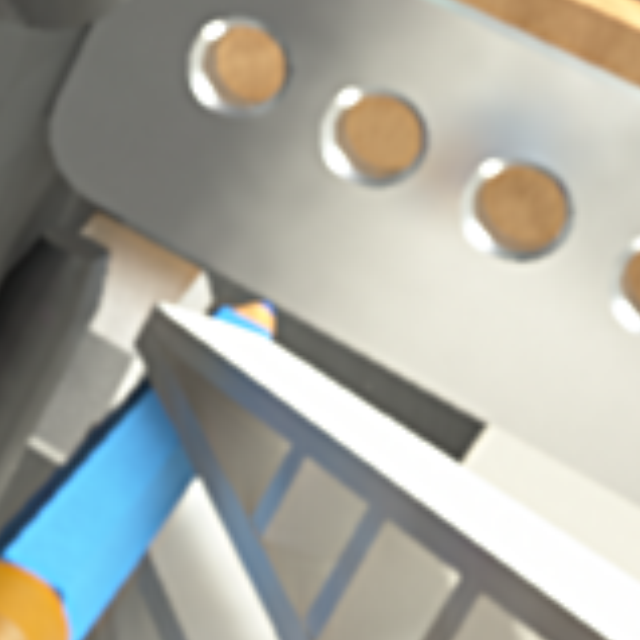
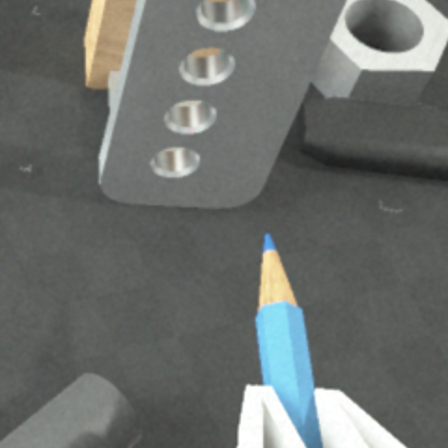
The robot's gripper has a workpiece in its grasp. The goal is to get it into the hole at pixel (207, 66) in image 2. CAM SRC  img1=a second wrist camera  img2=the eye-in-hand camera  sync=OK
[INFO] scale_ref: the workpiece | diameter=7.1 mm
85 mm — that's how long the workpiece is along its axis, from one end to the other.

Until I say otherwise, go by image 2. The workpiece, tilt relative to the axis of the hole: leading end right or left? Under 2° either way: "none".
none
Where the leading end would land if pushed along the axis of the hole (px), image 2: (250, 112)
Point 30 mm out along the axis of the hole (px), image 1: (444, 277)
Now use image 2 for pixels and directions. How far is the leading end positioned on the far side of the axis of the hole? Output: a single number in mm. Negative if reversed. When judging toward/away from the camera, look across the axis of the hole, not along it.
13.6
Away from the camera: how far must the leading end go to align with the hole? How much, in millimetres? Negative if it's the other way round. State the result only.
-13.6
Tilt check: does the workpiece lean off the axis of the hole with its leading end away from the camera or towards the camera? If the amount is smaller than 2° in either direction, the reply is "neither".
Away
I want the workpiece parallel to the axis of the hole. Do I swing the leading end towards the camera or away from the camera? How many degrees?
5° towards
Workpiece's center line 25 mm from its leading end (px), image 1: (203, 382)
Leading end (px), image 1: (266, 306)
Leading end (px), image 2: (267, 235)
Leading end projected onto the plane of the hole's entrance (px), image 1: (346, 246)
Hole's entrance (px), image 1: (517, 210)
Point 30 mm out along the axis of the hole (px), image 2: (223, 210)
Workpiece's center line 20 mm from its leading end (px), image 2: (281, 335)
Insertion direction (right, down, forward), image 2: [0.05, -0.83, 0.56]
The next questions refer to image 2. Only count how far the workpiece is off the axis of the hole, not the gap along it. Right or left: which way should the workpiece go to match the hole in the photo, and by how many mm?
Left, 6.3 mm
